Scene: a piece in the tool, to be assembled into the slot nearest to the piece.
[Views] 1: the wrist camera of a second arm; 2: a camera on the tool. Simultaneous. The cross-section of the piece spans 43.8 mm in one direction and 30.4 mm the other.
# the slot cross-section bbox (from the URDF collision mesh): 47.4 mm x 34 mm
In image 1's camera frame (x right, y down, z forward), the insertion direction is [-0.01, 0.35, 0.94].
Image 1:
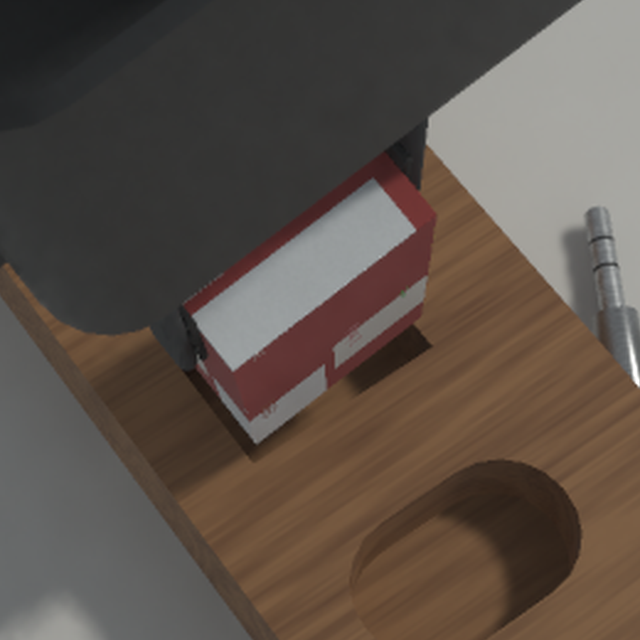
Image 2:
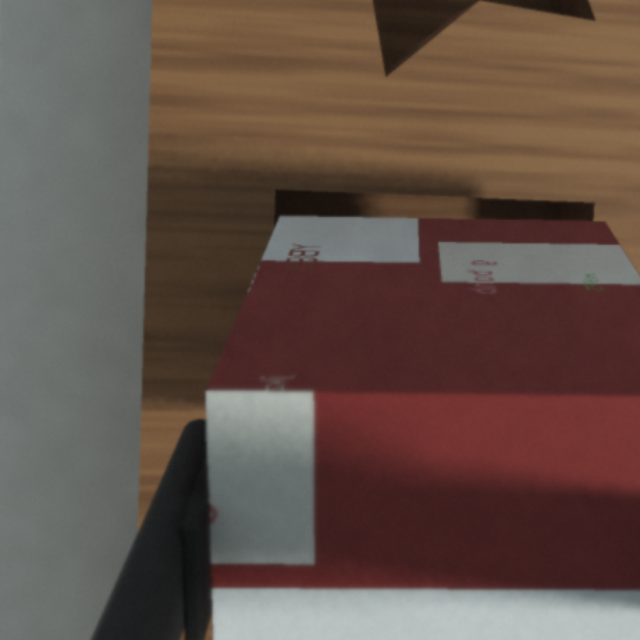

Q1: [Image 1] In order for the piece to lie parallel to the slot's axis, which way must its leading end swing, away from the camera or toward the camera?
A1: Toward
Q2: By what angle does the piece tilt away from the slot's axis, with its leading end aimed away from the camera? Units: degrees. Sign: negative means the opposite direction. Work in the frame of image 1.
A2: 13
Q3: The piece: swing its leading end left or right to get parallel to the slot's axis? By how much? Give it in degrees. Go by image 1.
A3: Left, 1 degree
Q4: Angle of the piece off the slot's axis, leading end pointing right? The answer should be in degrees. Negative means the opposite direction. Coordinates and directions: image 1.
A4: 1
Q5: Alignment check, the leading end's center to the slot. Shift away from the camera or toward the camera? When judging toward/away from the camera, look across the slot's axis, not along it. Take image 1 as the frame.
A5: Away
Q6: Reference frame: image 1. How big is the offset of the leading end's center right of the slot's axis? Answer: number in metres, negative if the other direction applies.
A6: -0.0006
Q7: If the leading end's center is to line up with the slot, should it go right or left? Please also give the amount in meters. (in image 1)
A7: Right, 0.0006 m
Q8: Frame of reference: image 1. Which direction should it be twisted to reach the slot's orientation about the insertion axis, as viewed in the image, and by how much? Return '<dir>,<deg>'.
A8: clockwise,2
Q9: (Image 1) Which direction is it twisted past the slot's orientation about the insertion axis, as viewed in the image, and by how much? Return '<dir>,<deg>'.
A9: counterclockwise,2
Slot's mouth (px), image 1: [298, 346]
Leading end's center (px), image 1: [294, 324]
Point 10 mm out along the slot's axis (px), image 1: [297, 324]
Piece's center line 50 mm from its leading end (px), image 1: [283, 249]
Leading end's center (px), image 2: [440, 325]
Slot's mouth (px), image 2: [433, 311]
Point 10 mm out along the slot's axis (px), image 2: [445, 320]
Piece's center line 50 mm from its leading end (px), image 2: [453, 484]
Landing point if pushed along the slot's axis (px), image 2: [426, 314]
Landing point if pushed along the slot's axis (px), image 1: [296, 350]
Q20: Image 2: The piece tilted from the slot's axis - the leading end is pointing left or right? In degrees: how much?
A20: Right, 8 degrees
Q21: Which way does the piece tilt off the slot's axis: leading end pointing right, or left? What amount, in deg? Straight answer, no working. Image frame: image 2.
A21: Right, 8 degrees
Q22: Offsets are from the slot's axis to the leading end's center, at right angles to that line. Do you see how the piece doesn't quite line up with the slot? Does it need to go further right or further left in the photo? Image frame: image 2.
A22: It needs to go further right.
